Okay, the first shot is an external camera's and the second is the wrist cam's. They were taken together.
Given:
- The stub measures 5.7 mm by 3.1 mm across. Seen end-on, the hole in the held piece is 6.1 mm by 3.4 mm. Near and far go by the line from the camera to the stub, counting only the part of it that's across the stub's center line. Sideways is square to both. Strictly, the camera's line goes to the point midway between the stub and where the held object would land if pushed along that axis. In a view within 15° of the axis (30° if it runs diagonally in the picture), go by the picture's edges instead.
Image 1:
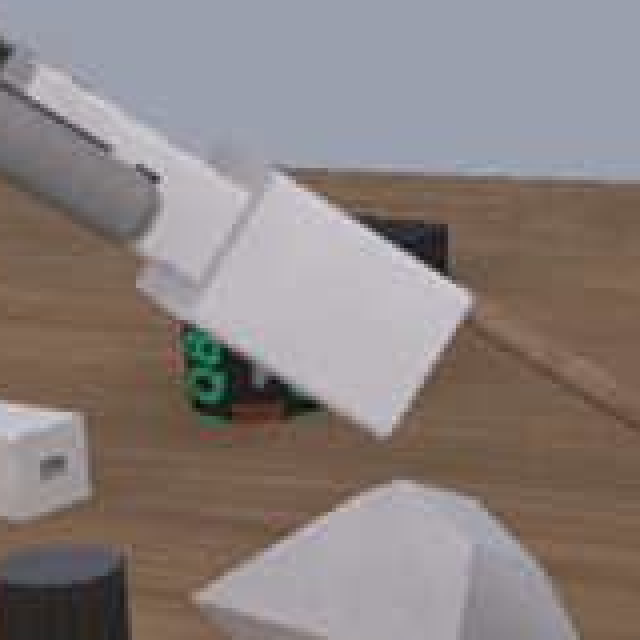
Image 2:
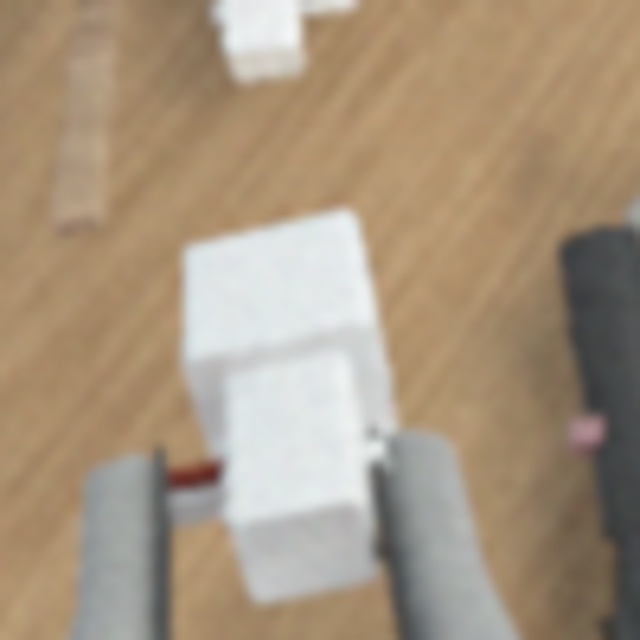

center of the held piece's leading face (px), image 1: [397, 350]
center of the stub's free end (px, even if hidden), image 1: [453, 298]
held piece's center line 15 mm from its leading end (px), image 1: [258, 263]
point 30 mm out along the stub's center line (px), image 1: [192, 137]
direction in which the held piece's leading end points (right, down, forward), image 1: [0.80, 0.45, 0.41]
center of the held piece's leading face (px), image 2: [283, 290]
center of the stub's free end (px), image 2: [76, 224]
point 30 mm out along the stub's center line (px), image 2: [60, 386]
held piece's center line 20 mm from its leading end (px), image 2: [292, 402]
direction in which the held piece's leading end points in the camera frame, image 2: [-0.03, -0.62, 0.78]
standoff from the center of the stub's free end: 10.9 mm
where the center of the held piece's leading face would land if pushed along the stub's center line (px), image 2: [277, 236]
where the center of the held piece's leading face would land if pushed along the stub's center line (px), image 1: [495, 409]

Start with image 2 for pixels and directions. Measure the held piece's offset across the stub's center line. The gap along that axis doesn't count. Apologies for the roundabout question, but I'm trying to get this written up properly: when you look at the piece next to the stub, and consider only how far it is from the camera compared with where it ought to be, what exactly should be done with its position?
Move it closer to the camera

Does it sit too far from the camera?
Yes.

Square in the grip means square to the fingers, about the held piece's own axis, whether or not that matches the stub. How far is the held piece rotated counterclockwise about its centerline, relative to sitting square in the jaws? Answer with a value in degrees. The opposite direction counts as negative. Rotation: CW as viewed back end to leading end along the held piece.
9.2

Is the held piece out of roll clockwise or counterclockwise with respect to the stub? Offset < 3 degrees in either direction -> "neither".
neither

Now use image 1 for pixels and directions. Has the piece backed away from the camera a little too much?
No

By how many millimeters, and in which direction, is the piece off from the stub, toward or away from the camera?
20.0 mm toward the camera
